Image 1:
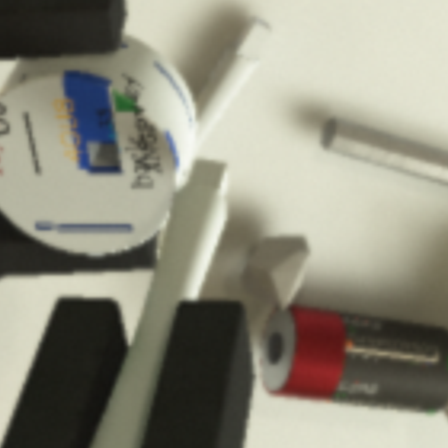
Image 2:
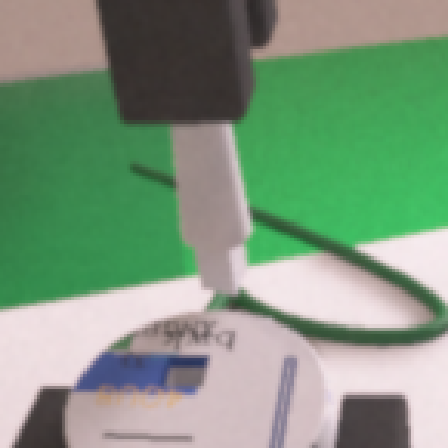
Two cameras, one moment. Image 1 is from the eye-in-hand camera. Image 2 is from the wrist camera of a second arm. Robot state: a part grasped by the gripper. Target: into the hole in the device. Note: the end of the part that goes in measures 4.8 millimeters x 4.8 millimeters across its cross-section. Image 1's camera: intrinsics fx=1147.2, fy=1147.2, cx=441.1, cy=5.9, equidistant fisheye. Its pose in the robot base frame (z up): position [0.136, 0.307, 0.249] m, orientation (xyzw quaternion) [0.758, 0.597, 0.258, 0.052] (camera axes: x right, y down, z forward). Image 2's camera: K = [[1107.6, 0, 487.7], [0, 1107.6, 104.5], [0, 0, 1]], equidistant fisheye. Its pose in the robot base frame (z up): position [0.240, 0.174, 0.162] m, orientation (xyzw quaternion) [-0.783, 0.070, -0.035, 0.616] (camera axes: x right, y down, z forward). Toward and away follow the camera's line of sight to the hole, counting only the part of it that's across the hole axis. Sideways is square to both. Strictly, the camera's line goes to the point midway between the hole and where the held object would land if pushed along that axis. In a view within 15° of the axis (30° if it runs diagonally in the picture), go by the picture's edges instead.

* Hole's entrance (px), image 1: [102, 158]
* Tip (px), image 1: [211, 172]
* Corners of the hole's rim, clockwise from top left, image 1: [81, 142], [117, 142], [122, 174], [87, 173]
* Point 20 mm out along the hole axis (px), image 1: [67, 239]
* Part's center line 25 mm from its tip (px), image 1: [174, 287]
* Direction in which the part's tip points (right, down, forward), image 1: [0.02, -0.46, 0.89]
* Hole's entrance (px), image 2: [184, 371]
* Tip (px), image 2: [224, 280]
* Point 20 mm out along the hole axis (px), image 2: [150, 240]
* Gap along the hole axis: 0 mm
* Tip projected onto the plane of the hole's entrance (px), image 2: [225, 282]
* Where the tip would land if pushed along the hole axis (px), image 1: [211, 171]
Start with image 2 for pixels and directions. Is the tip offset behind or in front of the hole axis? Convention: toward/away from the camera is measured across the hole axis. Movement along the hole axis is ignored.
Behind
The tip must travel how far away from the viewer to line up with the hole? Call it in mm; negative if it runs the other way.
-14
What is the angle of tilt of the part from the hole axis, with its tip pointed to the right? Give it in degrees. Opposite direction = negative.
-1.6
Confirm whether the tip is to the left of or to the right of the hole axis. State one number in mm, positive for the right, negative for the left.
8
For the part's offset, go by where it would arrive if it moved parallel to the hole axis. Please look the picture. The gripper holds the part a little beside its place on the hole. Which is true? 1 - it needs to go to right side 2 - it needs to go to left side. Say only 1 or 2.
2
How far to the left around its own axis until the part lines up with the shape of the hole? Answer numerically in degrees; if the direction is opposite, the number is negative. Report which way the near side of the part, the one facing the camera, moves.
-9.4
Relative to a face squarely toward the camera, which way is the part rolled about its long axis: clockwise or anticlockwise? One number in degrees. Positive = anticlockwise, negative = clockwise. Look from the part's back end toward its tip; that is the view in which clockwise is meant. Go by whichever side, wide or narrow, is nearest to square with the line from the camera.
-25.7
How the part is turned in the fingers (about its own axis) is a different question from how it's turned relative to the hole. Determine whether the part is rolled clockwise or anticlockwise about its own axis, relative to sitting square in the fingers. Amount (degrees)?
9.3° clockwise
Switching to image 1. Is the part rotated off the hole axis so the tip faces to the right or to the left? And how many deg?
1.2° right
